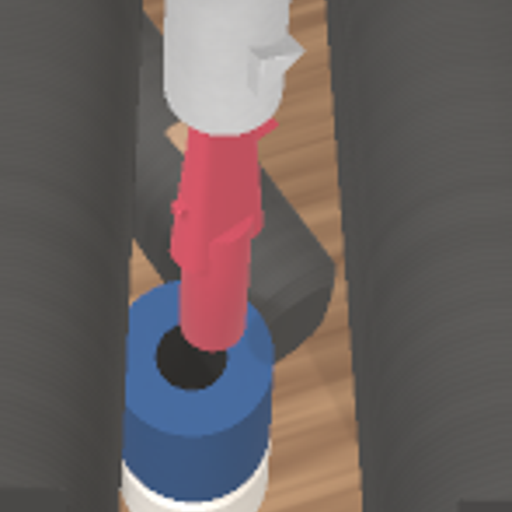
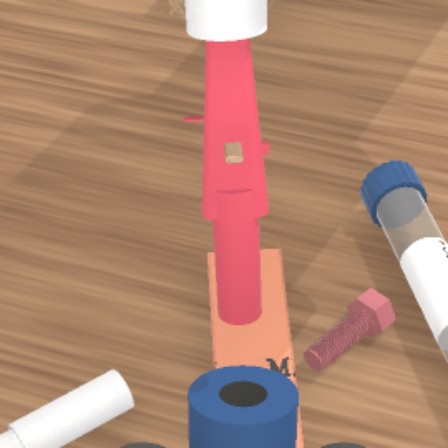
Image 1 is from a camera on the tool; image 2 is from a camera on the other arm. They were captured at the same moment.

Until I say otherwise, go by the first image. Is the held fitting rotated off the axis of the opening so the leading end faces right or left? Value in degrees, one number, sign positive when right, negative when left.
-1
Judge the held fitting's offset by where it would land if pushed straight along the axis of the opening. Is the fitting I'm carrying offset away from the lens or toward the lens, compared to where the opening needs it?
It's offset toward the lens.
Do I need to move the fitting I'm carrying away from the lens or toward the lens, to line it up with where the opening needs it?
I need to move it away from the lens.
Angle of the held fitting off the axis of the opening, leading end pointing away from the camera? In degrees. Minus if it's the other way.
-3
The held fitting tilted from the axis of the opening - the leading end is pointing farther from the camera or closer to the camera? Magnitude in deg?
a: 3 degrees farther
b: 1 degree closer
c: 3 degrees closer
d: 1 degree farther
c
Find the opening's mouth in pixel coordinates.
(191, 356)
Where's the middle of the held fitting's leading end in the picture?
(212, 322)
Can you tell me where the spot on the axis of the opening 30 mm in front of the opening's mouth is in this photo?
(188, 158)
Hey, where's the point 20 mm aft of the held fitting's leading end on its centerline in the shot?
(219, 172)
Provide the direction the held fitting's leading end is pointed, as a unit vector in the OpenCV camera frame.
[0.00, 0.68, 0.74]
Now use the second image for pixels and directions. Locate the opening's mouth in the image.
(243, 393)
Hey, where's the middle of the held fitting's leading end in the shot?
(240, 314)
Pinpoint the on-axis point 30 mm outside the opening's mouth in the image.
(247, 128)
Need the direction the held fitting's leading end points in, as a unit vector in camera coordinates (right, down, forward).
[0.05, 0.80, 0.60]
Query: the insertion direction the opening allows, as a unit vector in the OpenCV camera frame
[0.00, 0.82, 0.57]
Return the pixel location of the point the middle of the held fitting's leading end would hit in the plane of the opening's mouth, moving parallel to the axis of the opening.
(239, 384)
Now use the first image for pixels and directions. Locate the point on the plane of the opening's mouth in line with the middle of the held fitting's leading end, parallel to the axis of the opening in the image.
(212, 374)
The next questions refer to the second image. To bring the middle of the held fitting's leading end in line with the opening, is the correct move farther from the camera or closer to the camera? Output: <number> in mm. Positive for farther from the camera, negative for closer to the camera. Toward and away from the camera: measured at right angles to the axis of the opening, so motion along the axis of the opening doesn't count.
-2.1
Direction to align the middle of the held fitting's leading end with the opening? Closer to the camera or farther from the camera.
closer
